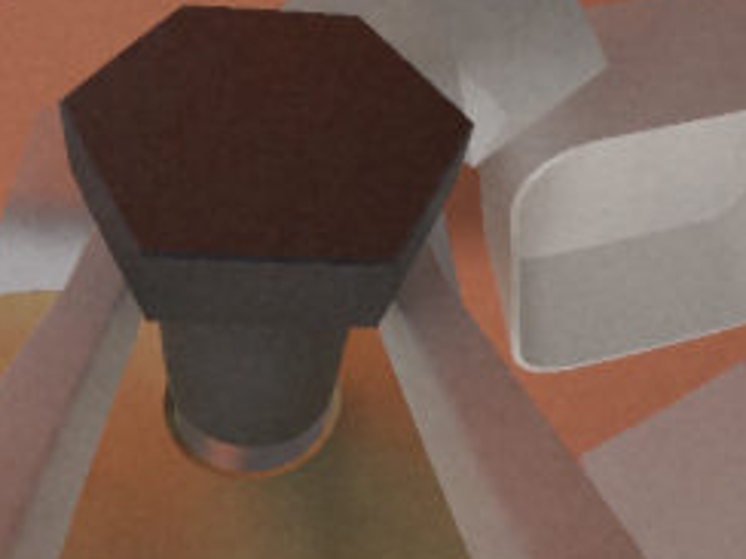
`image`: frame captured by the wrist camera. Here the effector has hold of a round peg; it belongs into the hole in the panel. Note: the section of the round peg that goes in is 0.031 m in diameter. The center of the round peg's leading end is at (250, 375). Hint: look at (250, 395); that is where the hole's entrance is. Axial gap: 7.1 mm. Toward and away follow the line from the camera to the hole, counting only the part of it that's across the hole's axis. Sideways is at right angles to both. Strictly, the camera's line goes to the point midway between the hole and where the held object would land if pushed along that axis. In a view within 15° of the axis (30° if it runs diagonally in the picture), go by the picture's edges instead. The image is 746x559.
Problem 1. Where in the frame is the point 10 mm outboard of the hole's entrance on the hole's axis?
(241, 372)

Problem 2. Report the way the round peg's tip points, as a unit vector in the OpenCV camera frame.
[-0.14, 0.73, 0.67]

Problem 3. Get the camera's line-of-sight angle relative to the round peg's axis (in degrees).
27.9

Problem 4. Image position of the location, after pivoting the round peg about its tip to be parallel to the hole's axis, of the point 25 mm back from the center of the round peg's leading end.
(222, 303)

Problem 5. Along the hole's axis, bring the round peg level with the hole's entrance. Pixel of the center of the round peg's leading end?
(257, 391)

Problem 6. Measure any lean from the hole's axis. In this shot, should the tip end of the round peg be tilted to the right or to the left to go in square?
It should be tilted to the right.

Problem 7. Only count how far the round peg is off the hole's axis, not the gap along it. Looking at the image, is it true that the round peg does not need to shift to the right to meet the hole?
Yes
